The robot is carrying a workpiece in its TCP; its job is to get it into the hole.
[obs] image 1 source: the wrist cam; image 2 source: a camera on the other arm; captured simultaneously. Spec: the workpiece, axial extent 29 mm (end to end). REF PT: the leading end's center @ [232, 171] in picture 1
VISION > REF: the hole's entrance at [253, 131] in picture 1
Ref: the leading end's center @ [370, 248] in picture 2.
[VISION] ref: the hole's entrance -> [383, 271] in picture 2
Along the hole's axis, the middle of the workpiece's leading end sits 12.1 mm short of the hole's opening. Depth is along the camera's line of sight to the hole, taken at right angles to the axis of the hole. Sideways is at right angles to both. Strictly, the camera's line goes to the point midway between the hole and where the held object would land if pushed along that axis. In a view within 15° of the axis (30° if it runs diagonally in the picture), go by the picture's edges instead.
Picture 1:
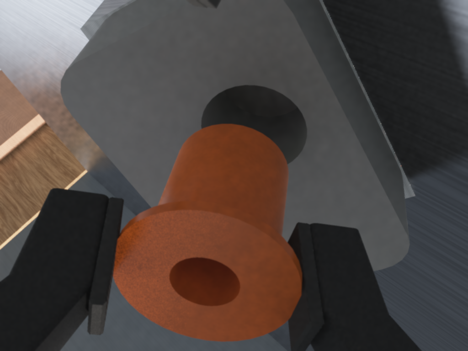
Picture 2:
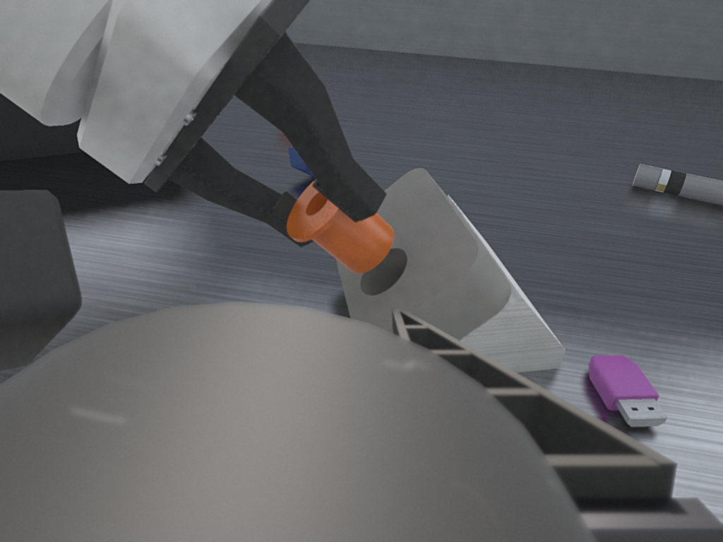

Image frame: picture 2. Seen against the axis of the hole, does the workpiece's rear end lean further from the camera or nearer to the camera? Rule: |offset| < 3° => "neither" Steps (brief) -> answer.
If it were straight, the workpiece would be seen about 59° from end-on
It's seen about 57° from end-on
Its rear end leans 59 - 57 = 2° nearer to the camera, so its leading end points further from the camera
Answer: neither

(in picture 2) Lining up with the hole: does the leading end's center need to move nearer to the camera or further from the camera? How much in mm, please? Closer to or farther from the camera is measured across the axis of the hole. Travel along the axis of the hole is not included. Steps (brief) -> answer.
Picture 2: leading end at [370, 248], hole at [383, 271]
Picture 1: leading end at [232, 171], hole at [253, 131]
Let g be the gap along the axis, d the offset away from picture 2's camera, and s the offset downward in picture 2
s ≈ -3.0 mm
In picture 2 it looks 9.7 mm out along the axis: 0.83 g + 0.56 d = 9.7
In picture 1 it looks -2.3 mm across the axis (right is positive): 0.8 d + 0.6 s = -2.3
Solving: g = 12.1 mm, d = -0.6 mm
Answer: 0.6 mm further

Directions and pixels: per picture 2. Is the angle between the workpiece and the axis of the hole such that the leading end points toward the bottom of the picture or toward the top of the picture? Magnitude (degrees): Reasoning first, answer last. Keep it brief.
Leading end at [370, 248]
20 mm back along its center line: [335, 217]
If it were straight, that would be at [336, 215]
The difference has a component of 3.1 px toward the bottom of the picture
At about 2.76 px/mm, that's 3.1 / 2.76 = 1.1 mm
Its rear end leans asin(1.1 / 20) = 3° that way, so its leading end points toward the top of the picture
Answer: 3° up

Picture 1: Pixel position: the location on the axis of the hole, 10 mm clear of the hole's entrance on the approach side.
[246, 160]

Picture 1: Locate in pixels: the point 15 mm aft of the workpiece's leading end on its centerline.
[219, 221]

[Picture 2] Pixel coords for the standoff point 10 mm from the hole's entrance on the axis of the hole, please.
[367, 256]

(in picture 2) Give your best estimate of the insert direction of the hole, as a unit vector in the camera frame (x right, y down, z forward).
[0.62, 0.58, 0.53]

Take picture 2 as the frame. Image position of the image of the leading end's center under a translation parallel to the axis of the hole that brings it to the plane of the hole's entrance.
[389, 266]

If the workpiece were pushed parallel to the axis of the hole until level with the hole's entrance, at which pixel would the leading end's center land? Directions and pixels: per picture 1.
[241, 135]

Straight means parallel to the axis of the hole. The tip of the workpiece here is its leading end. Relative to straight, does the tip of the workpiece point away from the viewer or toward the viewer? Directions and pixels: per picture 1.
away

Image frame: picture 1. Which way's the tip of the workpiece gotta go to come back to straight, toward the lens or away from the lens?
Toward
